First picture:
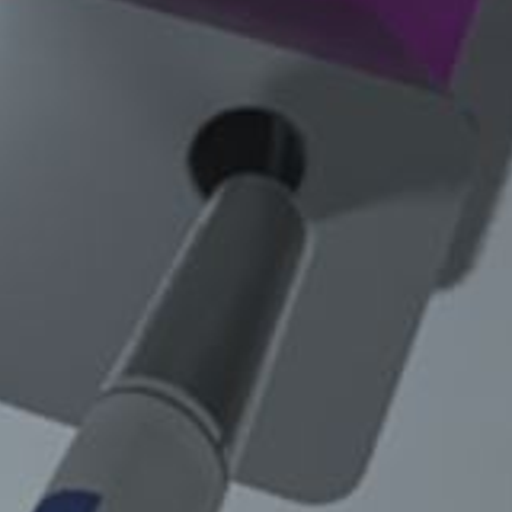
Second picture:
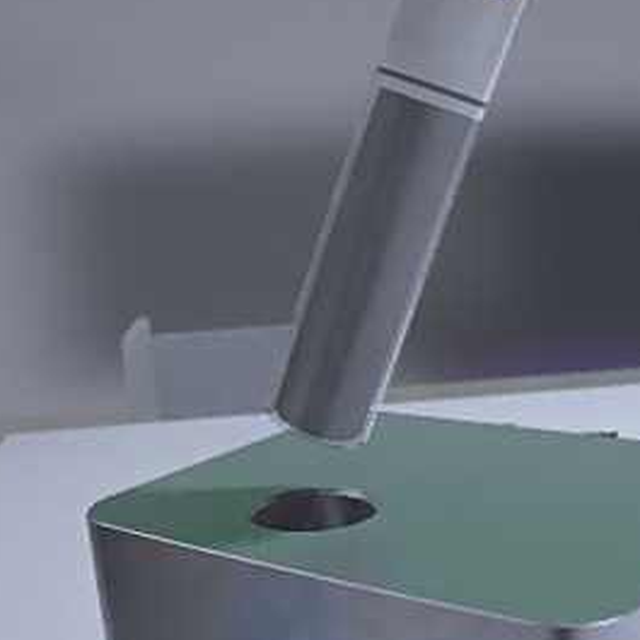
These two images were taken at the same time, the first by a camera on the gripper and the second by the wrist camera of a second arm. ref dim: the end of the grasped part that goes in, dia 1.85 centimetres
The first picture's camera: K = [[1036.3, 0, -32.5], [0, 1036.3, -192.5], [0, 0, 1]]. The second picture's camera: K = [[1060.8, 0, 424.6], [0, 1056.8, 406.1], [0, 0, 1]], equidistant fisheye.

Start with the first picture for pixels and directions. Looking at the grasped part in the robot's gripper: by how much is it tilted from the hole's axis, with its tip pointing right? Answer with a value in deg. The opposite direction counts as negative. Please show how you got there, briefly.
Tip at [262, 221]
50 mm back along its center line: [178, 403]
If it were straight, that would be at [326, 414]
The difference has a component of 138.9 px left
At about 7.59 px/mm, that's 138.9 / 7.59 = 18.3 mm
Its tail end leans asin(18.3 / 50) = 21° that way, so its tip points right
Answer: 21
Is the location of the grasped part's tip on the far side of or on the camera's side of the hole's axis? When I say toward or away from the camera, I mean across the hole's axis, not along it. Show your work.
The first picture: tip at [262, 221], hole at [248, 164]
The second picture: tip at [315, 426], hole at [313, 508]
Let g be the gap along the axis, d the offset away from the first picture's camera, and s the offset to the right in the first picture
s ≈ -1.0 mm
In the first picture it looks 9.5 mm out along the axis: 0.44 g + 0.9 d = 9.5
In the second picture it looks 14.0 mm out along the axis: 0.95 g + 0.32 d + 0.03 s = 14.0
Solving: g = 13.4 mm, d = 4.0 mm
Answer: Far side
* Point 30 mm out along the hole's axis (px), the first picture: [277, 248]
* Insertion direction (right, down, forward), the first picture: [0.11, -0.11, 0.99]
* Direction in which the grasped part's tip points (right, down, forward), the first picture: [0.47, -0.15, 0.87]
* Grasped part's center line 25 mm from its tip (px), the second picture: [360, 292]
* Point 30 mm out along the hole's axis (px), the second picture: [301, 336]
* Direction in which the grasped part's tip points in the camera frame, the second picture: [-0.33, 0.90, 0.28]
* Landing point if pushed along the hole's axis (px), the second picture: [320, 500]
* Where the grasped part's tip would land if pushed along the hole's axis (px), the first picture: [250, 185]
